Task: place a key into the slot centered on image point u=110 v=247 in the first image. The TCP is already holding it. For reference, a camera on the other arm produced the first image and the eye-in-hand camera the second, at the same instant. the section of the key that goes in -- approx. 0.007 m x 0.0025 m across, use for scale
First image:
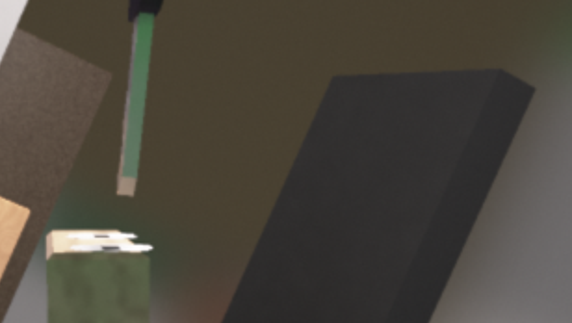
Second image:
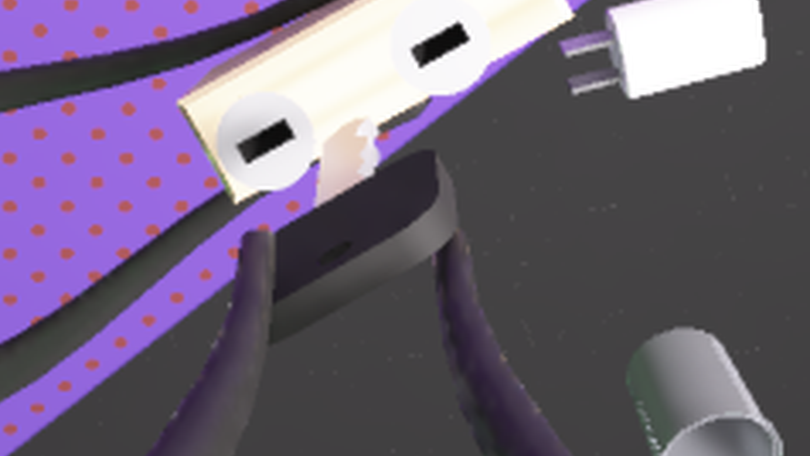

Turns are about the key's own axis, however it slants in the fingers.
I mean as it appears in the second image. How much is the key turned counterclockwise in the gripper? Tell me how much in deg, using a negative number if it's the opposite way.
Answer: +30
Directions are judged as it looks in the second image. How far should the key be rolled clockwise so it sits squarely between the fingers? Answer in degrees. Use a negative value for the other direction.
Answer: +30
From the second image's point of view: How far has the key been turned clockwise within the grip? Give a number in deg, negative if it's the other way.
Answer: -30
